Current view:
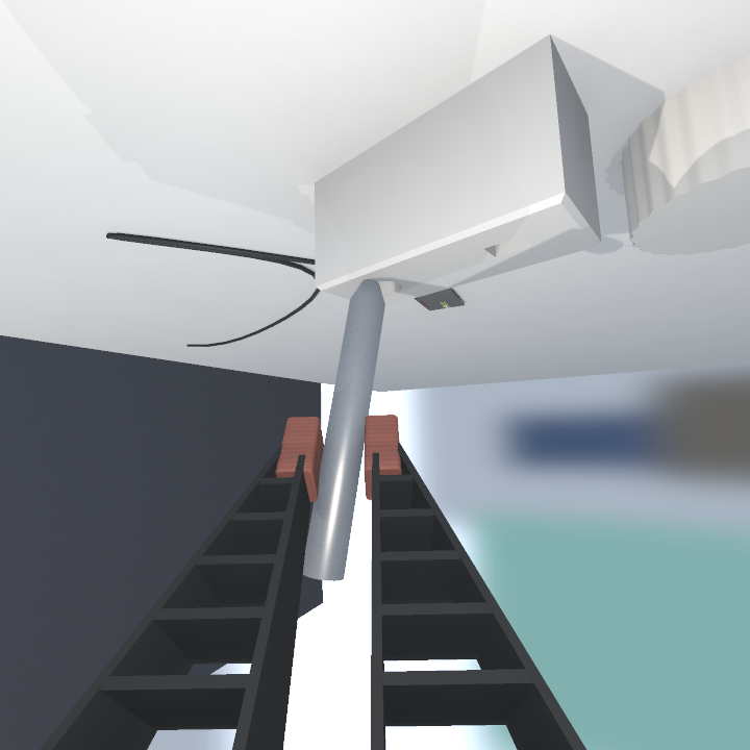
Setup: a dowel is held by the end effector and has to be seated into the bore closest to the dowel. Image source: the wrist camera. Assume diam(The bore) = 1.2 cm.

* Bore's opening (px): (382, 288)
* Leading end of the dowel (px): (370, 283)
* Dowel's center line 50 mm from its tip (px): (343, 450)
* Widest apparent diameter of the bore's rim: 38 px
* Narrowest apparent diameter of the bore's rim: 13 px
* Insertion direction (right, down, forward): [-0.03, -0.99, 0.14]
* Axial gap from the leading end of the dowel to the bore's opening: 0.7 mm
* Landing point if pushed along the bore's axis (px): (370, 281)
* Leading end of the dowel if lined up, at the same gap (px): (382, 290)
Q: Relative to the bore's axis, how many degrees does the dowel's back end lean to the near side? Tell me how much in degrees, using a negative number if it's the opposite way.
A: 8
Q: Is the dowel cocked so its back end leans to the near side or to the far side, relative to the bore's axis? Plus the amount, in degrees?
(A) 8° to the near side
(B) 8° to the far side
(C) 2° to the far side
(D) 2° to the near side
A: A
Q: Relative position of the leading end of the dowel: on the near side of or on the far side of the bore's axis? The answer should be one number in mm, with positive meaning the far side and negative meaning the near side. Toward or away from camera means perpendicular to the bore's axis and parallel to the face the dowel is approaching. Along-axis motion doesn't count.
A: -6.0
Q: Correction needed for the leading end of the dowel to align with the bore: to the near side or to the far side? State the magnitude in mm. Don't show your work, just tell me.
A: Far side, 6.0 mm
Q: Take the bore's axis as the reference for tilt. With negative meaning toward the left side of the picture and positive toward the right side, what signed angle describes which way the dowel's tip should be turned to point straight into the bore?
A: -10°
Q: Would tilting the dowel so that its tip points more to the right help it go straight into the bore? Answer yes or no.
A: no
